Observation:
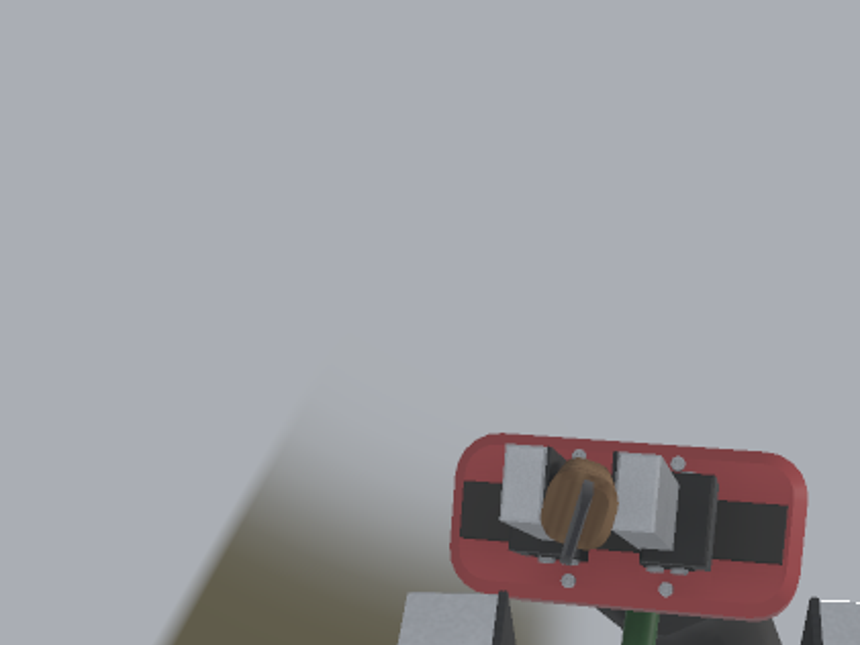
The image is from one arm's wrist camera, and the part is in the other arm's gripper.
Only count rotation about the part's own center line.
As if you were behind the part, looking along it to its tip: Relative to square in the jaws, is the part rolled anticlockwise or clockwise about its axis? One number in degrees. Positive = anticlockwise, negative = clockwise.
14.8
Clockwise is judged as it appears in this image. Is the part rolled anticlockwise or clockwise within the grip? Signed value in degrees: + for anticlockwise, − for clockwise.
-14.8
